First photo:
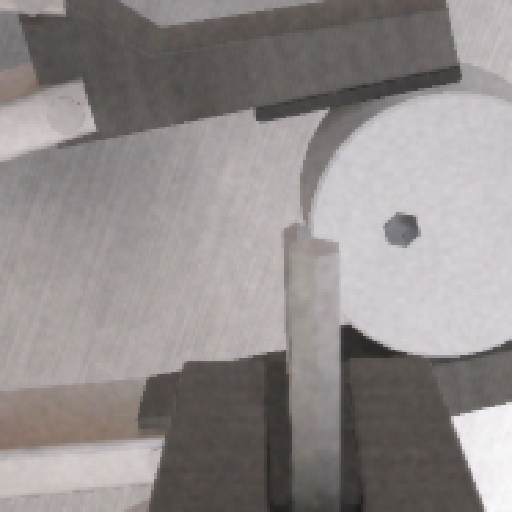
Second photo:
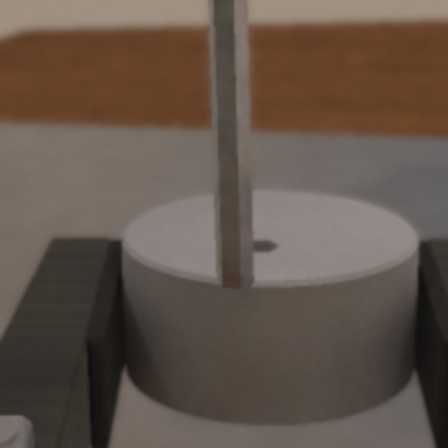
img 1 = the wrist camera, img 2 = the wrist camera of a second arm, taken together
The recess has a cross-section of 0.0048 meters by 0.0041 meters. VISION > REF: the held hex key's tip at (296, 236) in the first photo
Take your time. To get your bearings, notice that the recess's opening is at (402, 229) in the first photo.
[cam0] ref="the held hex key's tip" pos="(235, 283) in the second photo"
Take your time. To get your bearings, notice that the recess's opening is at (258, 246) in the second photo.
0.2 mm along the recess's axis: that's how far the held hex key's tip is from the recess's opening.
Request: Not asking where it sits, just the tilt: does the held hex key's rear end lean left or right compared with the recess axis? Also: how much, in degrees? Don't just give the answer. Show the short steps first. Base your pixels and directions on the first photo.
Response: Tip at (296, 236)
50 mm back along its center line: (307, 423)
If it were straight, that would be at (334, 428)
The difference has a component of 24.3 px left
At about 11.01 px/mm, that's 24.3 / 11.01 = 2.2 mm
Its rear end leans asin(2.2 / 50) = 3° that way, so its tip points right
=> 3° left
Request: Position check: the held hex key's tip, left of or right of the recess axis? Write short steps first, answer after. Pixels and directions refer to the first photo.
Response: Tip at (296, 236), recess at (402, 229)
Gap along the axis ≈ 0.2 mm
Pushed straight in, it lands at (296, 235)
Its miss has a component of 103.1 px left
Scale that way ≈ 8.31 px/mm
Offset = 103.1 / 8.31 = 12.4 mm
=> Left
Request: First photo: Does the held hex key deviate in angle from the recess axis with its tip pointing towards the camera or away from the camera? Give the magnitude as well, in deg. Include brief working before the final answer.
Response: Tip at (296, 236)
50 mm back along its center line: (307, 423)
If it were straight, that would be at (334, 428)
The difference has a component of 11.3 px towards the camera
At about 9.91 px/mm, that's 11.3 / 9.91 = 1.1 mm
Its rear end leans asin(1.1 / 50) = 1° that way, so its tip points away from the camera
=> 1° away
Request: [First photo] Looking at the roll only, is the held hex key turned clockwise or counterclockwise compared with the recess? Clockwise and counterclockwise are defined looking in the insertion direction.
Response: Clockwise
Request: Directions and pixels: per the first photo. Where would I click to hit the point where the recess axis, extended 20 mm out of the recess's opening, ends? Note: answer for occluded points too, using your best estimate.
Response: (425, 293)
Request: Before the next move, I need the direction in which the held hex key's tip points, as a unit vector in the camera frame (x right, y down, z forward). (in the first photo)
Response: [-0.02, -0.30, 0.95]
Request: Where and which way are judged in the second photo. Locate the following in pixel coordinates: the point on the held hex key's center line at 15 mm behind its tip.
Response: (231, 141)
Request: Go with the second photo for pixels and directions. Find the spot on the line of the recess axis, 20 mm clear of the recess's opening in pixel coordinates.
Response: (258, 69)
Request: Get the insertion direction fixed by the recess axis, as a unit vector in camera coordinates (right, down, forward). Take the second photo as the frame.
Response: [0.00, 0.98, 0.22]
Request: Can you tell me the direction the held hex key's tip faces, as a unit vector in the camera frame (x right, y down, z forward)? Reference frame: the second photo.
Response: [0.02, 0.96, 0.27]
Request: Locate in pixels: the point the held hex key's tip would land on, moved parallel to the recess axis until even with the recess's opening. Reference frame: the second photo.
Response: (235, 286)
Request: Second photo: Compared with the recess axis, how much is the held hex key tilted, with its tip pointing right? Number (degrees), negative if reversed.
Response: 1
